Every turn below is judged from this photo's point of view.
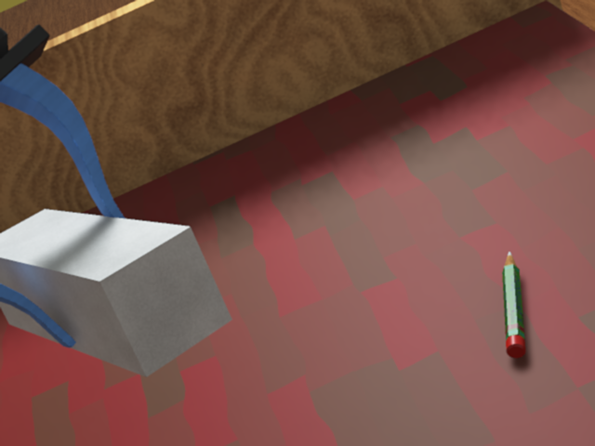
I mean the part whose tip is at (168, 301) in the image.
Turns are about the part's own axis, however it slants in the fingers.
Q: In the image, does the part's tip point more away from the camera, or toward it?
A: toward

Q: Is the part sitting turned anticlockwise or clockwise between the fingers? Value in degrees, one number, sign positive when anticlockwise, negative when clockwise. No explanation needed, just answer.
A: -16
